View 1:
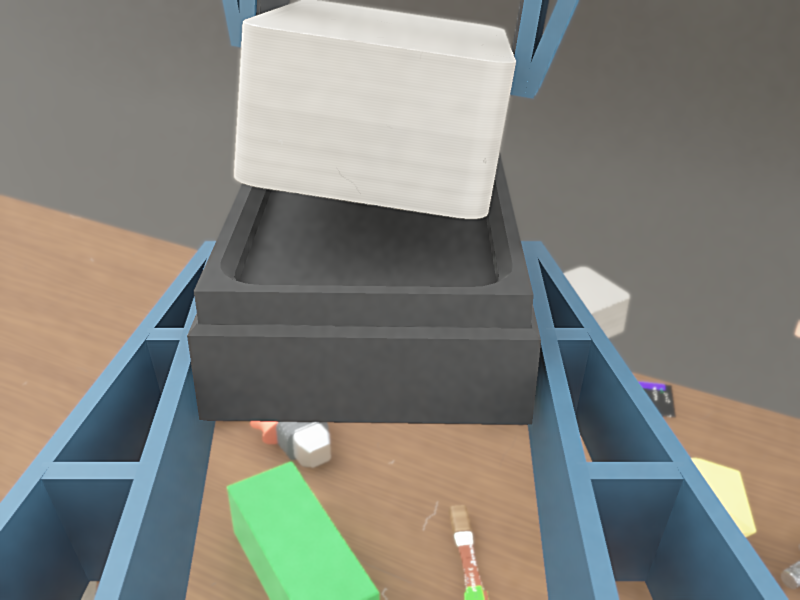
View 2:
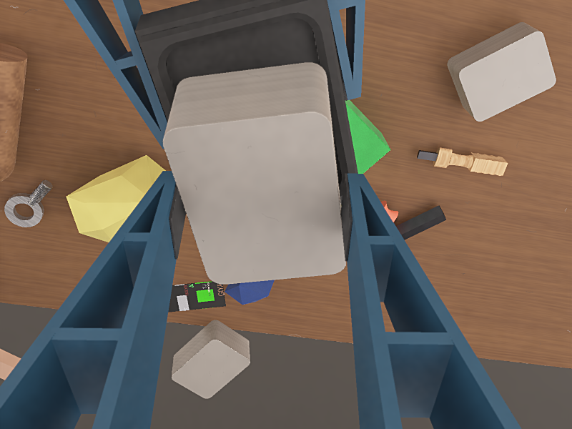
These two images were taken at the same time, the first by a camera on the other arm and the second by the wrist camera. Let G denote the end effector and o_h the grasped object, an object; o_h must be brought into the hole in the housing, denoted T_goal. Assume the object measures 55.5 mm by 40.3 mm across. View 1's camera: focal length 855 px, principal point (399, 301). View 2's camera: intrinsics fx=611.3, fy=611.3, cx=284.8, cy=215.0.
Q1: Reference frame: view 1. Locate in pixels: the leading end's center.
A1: (376, 159)
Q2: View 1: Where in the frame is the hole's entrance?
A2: (372, 202)
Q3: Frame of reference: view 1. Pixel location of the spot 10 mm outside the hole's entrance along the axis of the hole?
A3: (372, 149)
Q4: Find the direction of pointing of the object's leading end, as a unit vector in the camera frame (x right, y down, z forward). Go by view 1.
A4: [-0.13, 0.91, 0.40]
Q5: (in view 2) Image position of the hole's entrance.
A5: (260, 129)
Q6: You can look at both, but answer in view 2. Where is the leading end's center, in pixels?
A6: (265, 155)
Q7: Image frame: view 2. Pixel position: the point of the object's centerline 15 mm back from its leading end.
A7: (263, 188)
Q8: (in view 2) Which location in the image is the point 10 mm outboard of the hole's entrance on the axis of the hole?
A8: (262, 144)
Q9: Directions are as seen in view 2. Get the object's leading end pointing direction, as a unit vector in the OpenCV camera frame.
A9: [0.00, -0.67, 0.74]
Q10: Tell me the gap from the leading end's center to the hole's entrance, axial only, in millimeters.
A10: 5.9
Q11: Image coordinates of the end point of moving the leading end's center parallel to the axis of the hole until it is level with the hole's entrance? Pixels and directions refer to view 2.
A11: (263, 146)
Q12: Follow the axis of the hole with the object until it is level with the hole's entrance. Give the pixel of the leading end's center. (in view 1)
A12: (376, 189)
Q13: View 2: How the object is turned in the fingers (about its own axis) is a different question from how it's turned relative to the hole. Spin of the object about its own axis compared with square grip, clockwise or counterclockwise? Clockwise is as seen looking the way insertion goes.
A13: Counterclockwise
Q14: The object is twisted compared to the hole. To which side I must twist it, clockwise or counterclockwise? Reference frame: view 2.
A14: Counterclockwise
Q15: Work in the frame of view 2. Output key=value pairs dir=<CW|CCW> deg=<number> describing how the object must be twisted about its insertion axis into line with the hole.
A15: dir=CCW deg=4
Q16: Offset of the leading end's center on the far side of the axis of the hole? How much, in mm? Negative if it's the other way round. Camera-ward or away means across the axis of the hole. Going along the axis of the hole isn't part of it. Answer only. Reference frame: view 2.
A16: 5.6
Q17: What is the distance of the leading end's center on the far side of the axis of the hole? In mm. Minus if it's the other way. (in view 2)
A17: 5.6
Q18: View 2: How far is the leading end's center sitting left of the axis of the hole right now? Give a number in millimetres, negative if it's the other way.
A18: -0.2
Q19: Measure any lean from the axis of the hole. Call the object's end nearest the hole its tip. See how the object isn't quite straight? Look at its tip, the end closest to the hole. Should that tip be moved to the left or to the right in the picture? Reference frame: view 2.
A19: Left
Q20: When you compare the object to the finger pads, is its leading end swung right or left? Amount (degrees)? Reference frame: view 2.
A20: 0°
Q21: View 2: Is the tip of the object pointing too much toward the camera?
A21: Yes
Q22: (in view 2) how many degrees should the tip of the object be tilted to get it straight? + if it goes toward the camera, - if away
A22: -8°
